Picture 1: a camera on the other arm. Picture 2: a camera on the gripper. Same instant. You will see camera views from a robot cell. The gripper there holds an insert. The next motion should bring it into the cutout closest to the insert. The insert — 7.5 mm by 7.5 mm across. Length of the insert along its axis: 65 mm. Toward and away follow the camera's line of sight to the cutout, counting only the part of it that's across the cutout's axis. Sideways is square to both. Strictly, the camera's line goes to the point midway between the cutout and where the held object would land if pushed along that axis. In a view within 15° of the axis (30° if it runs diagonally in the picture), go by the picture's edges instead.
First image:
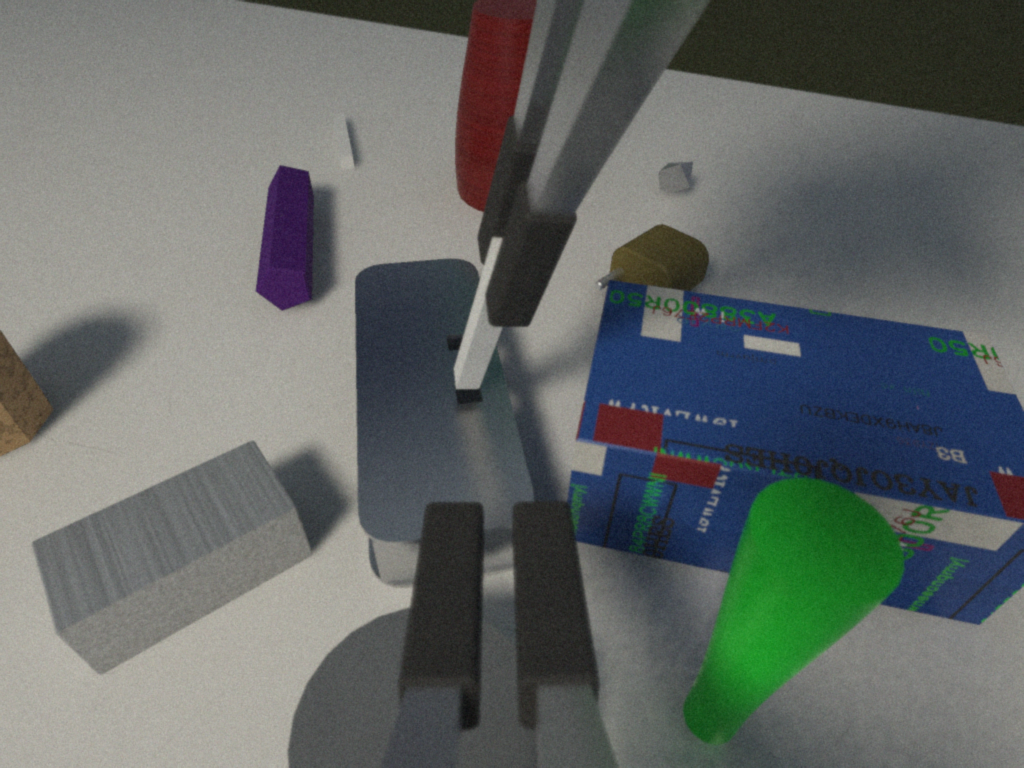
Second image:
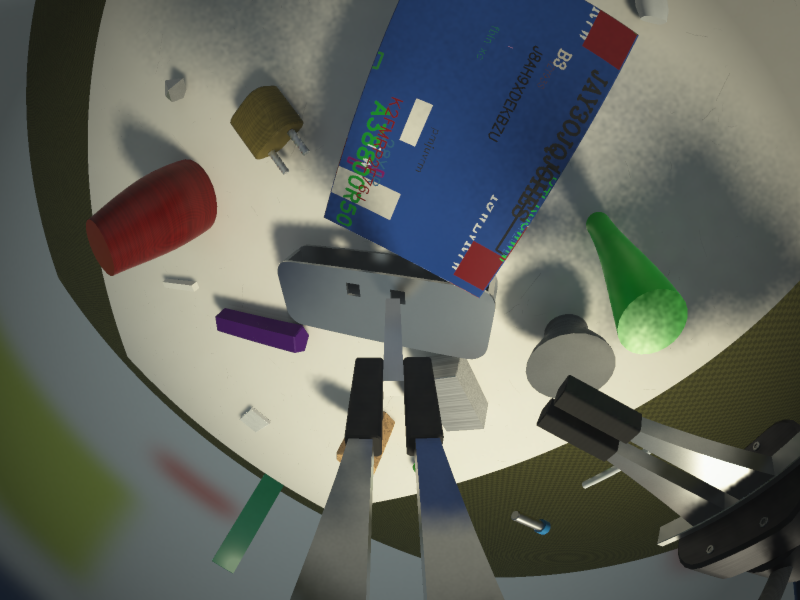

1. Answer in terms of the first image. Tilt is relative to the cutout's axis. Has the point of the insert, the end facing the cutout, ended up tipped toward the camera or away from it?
Away from it

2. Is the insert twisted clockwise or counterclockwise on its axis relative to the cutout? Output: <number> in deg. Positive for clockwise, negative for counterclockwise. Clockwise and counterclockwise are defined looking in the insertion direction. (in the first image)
1

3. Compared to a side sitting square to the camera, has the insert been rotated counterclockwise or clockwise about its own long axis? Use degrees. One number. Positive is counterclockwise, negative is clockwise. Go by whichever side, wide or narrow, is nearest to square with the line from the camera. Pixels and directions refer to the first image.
22

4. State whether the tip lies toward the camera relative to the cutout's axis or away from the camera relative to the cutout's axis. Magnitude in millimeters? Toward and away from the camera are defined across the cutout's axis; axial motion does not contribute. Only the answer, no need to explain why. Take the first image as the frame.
Away, 0.5 mm

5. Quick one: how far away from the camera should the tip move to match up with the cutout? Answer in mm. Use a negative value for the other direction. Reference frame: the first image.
-0.5

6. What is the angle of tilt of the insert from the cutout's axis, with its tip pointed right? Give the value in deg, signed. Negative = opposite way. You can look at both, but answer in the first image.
-10

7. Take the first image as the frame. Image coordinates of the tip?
(466, 378)

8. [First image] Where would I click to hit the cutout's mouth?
(468, 393)

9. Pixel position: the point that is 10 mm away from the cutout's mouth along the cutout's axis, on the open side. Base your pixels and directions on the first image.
(468, 371)

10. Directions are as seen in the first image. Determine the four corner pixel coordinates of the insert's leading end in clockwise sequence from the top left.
(454, 368), (476, 368), (478, 388), (456, 389)

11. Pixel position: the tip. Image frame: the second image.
(392, 304)

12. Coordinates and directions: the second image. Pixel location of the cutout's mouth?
(397, 297)

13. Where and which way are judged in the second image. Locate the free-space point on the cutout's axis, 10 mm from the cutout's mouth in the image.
(391, 307)

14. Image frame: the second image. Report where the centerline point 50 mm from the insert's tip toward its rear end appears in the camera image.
(393, 363)

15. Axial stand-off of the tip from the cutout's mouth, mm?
6.5 mm

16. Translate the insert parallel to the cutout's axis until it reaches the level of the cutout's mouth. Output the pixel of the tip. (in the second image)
(396, 297)

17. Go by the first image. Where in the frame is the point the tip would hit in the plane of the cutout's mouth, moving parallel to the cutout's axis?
(467, 392)

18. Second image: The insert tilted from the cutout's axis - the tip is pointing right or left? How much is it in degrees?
Left, 14°

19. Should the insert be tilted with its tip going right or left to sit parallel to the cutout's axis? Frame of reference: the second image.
Right
